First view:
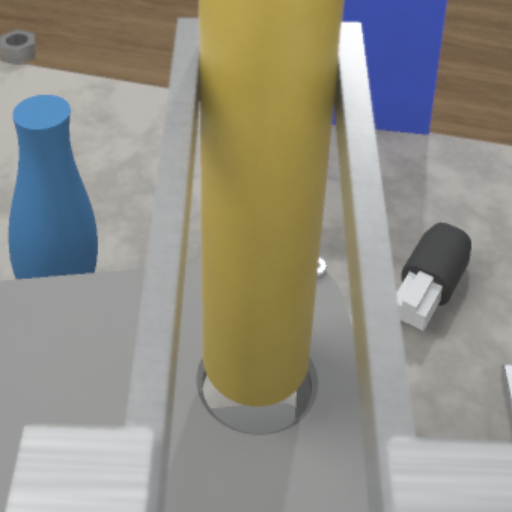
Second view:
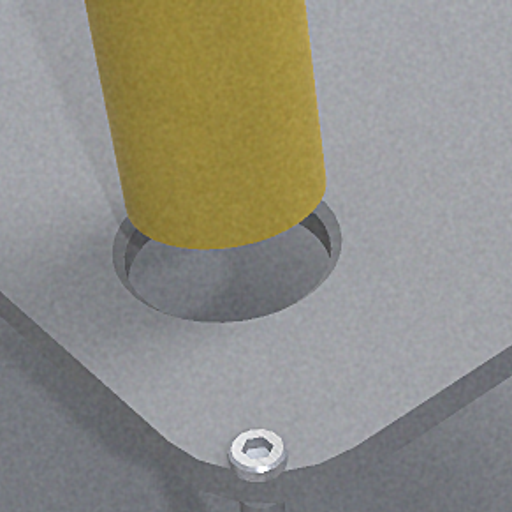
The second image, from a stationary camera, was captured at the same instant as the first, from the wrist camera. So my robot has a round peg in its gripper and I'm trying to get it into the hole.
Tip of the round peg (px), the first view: (255, 354)
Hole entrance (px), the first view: (257, 378)
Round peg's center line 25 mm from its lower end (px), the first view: (258, 285)
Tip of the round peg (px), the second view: (225, 191)
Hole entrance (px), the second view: (226, 244)
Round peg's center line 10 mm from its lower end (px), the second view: (214, 117)
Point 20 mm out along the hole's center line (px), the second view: (213, 109)
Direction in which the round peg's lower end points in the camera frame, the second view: [0.13, 0.76, 0.63]
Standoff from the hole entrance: 8 mm
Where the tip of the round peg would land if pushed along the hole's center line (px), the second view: (230, 242)
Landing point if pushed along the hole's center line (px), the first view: (254, 378)
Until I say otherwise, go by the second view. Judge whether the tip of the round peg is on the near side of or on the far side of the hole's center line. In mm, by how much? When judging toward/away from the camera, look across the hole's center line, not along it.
0 mm
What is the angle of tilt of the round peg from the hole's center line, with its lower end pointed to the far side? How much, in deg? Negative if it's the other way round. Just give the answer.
-7
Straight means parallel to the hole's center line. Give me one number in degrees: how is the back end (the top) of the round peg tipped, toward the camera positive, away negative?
-7°
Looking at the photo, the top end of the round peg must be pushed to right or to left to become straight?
right
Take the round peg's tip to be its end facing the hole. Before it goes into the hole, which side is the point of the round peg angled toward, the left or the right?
It's angled toward the right.
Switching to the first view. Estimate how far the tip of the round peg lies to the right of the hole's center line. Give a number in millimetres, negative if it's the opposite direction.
-1
